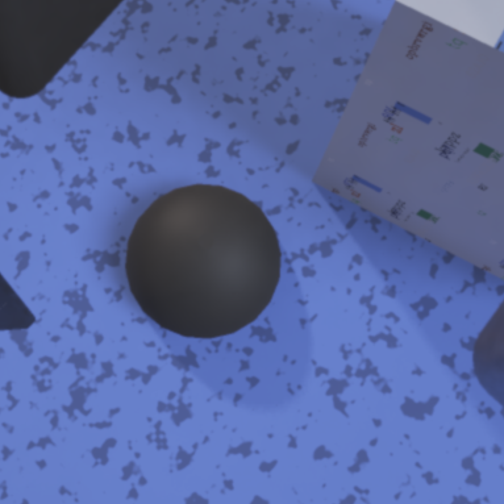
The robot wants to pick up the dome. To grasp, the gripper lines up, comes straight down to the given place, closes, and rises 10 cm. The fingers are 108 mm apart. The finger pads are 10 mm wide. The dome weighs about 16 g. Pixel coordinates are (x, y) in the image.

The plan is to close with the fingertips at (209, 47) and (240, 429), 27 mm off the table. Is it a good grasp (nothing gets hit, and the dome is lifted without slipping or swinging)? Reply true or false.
false
